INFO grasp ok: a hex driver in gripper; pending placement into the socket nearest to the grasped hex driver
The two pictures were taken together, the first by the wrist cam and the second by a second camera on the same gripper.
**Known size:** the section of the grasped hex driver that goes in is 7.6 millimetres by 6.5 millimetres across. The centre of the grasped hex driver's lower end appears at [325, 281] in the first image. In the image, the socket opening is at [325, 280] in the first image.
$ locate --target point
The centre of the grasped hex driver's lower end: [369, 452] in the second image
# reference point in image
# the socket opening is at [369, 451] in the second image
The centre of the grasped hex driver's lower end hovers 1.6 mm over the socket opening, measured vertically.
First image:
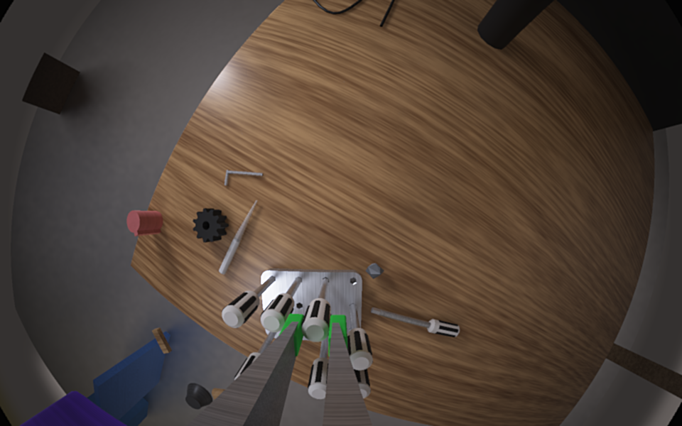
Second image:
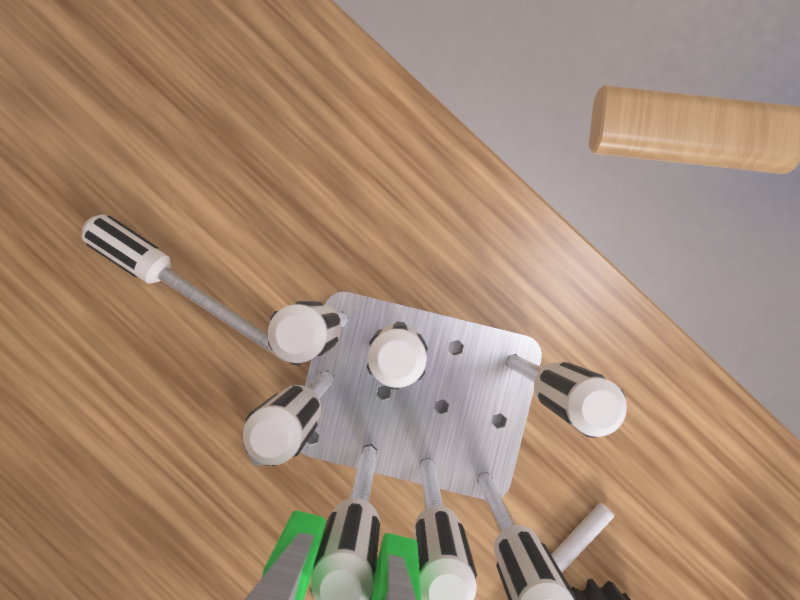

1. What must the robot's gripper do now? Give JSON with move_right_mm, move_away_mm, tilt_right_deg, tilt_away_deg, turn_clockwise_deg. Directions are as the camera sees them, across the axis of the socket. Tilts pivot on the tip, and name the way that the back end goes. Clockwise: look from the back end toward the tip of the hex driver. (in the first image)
{"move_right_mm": 0.0, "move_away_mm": 0.0, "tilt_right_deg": 0, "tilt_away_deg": 0, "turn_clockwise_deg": 0}
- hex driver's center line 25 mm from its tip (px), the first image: [324, 287]
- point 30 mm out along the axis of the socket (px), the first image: [323, 288]
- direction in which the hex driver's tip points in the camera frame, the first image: [0.00, 0.00, 1.00]
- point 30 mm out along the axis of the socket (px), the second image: [365, 471]
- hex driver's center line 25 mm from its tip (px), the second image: [365, 469]
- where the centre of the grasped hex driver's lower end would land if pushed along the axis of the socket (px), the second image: [369, 451]
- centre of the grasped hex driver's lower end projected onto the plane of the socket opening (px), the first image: [325, 280]
